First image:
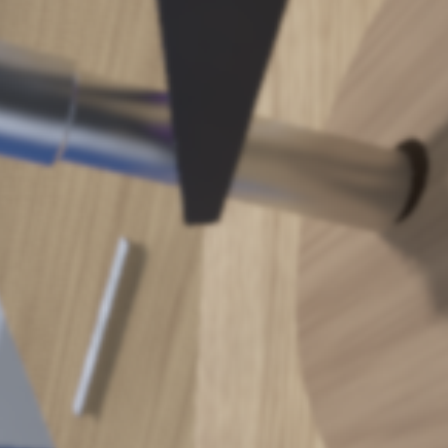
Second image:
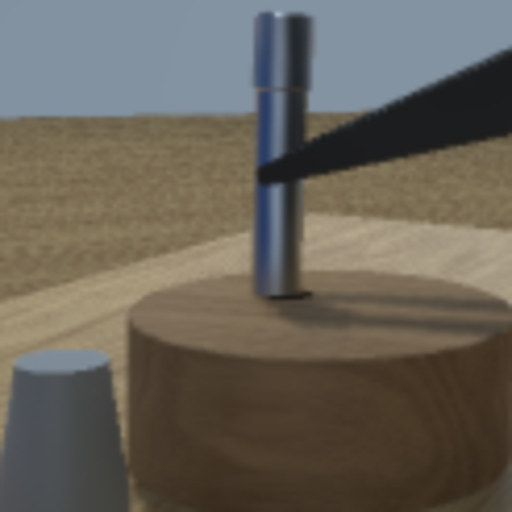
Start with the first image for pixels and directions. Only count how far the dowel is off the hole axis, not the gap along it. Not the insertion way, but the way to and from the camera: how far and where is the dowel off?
2.3 mm too far from the camera
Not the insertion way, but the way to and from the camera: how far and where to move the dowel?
2.3 mm closer to the camera
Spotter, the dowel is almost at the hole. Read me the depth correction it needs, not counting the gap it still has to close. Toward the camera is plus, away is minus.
+2.3 mm
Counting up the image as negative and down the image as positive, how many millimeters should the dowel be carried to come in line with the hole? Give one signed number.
-1.9 mm
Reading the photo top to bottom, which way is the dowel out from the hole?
Toward the bottom
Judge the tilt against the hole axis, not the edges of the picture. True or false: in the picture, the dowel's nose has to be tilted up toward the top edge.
True
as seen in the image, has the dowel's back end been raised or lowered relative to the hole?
it's been raised.
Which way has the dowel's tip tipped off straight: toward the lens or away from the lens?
Toward the lens, by 2.5°.
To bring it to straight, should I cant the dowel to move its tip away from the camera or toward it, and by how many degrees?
Tip away from the camera, 2.5°
